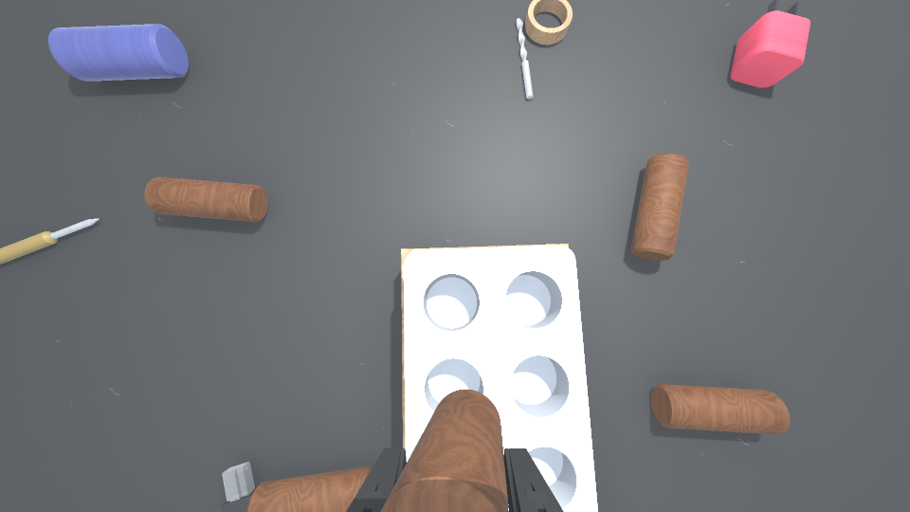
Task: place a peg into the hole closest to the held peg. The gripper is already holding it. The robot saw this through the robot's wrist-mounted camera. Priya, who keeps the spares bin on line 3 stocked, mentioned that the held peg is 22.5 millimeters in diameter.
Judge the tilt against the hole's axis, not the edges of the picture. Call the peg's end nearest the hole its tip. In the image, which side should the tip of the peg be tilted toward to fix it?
Left
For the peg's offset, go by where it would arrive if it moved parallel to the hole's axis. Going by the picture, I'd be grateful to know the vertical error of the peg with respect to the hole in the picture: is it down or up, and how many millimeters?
Down, 2.3 mm
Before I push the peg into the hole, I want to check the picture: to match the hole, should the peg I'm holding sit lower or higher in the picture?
higher
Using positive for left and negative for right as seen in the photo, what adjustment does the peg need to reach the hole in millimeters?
+4.4 mm
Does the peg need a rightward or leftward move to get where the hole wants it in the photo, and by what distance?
Leftward, 4.4 mm
